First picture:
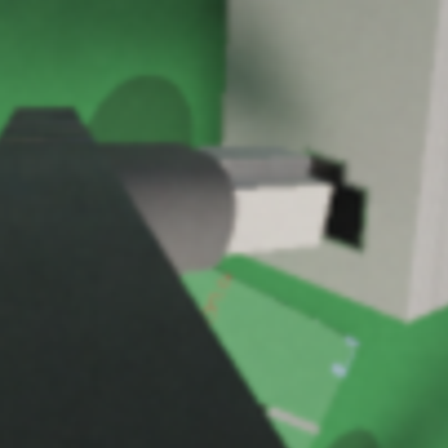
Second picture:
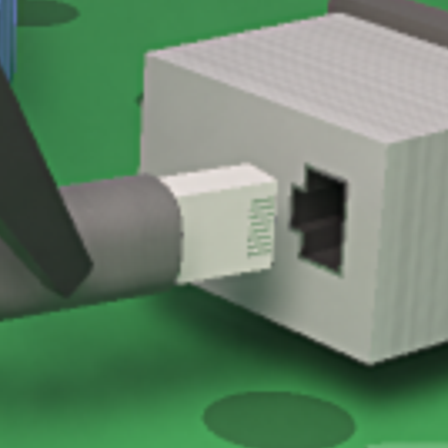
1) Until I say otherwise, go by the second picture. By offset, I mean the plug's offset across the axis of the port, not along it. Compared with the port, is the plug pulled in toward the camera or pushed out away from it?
Pushed out

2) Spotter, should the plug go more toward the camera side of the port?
Yes

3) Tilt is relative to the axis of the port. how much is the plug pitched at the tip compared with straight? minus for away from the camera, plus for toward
+9°

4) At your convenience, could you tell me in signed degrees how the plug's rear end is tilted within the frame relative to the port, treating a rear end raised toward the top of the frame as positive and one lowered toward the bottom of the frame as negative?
+4°

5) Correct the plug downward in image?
Yes
